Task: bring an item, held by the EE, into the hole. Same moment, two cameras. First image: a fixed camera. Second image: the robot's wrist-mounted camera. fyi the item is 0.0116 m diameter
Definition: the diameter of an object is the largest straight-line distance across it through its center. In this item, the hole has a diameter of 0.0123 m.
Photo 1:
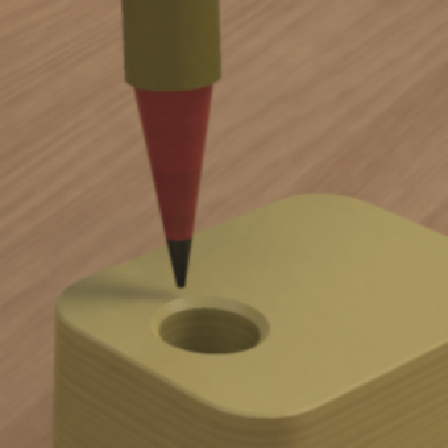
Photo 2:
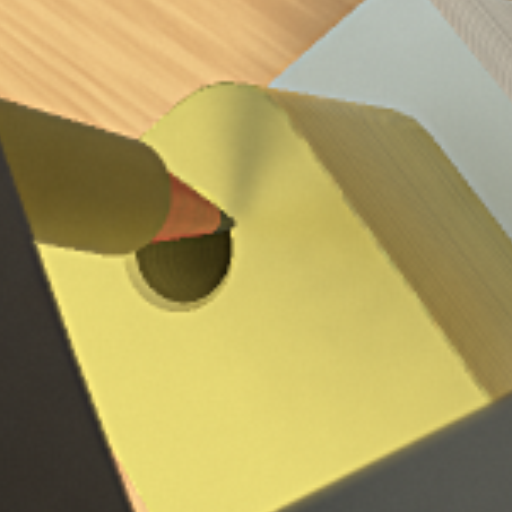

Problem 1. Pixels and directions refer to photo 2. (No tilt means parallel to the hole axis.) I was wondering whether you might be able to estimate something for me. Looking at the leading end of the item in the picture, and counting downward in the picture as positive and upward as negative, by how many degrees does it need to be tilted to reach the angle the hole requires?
-4°
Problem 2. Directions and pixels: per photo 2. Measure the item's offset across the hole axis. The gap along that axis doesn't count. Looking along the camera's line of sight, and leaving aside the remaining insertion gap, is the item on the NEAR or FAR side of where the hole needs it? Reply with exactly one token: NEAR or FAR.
NEAR
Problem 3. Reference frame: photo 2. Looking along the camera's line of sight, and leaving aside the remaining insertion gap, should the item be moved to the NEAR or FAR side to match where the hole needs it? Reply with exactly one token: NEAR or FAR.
FAR
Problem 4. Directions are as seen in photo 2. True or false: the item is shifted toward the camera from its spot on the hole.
True
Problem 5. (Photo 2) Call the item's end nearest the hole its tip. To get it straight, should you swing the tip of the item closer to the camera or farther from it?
closer
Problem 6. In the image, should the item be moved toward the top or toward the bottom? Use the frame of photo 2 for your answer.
Bottom
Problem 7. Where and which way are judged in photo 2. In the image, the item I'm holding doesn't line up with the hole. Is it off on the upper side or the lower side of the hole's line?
upper
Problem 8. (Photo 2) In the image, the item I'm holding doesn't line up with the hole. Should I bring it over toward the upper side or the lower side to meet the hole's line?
lower
